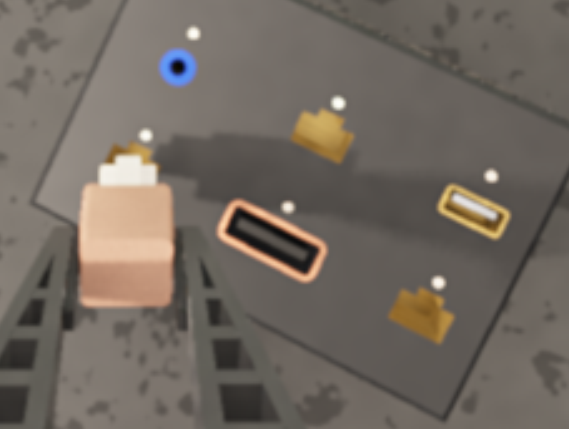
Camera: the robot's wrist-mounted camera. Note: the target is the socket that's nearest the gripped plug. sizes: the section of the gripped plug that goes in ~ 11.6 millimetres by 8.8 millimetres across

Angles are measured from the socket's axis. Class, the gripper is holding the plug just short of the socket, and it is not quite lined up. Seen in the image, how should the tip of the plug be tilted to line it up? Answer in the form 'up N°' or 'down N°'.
down 17°

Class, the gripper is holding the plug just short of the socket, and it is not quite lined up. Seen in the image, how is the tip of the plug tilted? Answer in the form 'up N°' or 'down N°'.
up 17°

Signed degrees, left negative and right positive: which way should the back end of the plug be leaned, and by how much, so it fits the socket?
-10°

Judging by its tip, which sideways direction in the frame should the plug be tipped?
Right

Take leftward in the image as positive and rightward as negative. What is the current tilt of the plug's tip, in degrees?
10°

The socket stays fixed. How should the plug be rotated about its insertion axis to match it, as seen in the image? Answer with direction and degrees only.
clockwise 23 degrees

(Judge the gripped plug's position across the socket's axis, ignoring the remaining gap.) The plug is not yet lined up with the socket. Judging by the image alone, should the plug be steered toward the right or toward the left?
Toward the left

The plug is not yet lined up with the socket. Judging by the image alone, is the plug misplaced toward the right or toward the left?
Toward the right
